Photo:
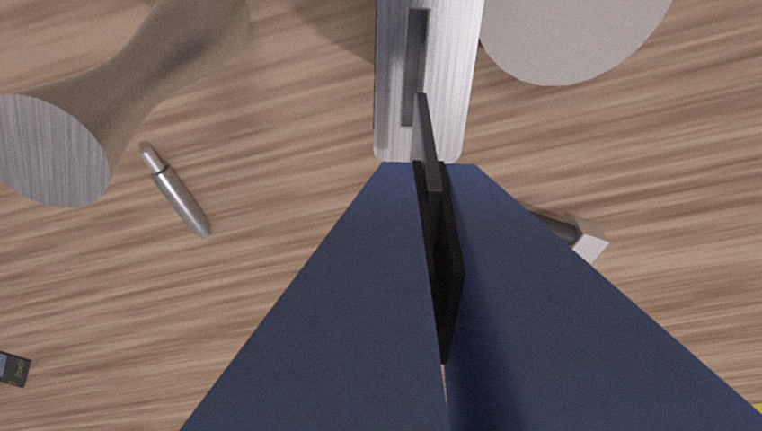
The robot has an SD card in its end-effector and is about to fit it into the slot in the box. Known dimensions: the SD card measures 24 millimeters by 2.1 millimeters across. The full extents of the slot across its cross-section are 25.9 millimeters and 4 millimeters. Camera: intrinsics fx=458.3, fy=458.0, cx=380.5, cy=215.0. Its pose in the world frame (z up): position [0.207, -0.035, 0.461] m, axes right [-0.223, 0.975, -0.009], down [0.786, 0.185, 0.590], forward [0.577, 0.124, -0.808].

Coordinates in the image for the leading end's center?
(415, 147)

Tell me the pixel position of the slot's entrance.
(413, 73)

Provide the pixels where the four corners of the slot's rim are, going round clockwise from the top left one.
(408, 9), (428, 10), (418, 127), (401, 127)

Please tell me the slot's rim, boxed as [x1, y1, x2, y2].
[401, 9, 428, 127]

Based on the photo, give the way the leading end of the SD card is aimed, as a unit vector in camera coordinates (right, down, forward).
[0.01, -0.62, 0.78]

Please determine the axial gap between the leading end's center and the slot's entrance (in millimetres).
15.6 mm

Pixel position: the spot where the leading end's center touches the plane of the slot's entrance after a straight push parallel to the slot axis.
(412, 116)

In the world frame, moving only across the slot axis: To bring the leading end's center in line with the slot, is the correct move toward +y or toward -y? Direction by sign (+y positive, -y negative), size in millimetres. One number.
-2.3

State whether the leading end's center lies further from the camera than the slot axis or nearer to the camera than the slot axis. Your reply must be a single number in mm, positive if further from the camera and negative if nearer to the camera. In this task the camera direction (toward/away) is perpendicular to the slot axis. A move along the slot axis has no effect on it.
10.0

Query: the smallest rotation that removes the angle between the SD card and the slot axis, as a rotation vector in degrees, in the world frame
[1, -2, 0]

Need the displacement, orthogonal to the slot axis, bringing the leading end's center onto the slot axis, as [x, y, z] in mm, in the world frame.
[-9.8, -2.3, 0.0]

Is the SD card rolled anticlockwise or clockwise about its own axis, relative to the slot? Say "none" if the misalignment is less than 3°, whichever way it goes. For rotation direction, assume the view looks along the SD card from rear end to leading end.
none

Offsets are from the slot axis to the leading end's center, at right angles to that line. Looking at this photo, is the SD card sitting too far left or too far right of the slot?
It's sitting too far left.

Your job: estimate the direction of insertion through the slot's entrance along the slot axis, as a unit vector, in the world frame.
[0.00, 0.00, -1.00]

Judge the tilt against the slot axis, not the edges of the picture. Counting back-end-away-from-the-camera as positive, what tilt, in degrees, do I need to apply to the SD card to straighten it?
-2.3 degrees
